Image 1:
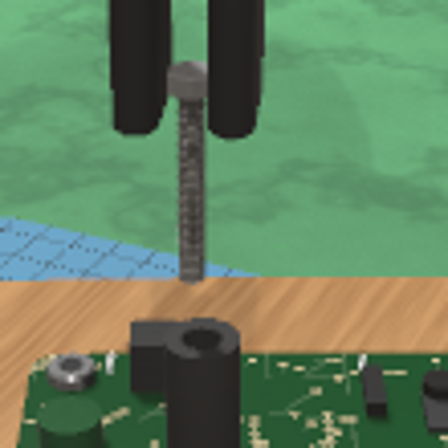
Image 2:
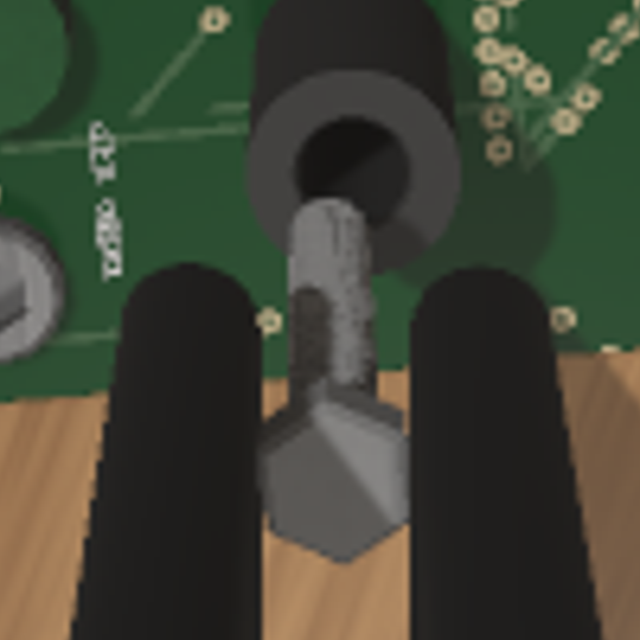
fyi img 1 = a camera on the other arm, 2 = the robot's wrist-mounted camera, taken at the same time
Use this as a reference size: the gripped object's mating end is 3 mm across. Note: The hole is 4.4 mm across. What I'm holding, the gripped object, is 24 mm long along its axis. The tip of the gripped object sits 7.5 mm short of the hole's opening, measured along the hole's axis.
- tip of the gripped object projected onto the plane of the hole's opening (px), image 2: [329, 172]
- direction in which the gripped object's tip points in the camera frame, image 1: [-0.02, 0.76, 0.65]
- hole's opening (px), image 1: [201, 337]
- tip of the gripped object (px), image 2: [328, 234]
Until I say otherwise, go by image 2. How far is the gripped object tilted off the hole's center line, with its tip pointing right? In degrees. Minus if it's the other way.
-1
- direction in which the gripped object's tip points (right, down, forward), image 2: [0.05, -0.13, 0.99]
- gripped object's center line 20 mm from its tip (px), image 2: [335, 437]
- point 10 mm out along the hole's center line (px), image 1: [200, 258]
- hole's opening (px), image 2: [353, 174]
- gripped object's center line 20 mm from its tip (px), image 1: [191, 105]
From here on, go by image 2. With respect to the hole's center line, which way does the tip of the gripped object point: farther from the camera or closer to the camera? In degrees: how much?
0 deg
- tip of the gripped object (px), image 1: [192, 278]
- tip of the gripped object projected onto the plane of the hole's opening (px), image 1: [193, 337]
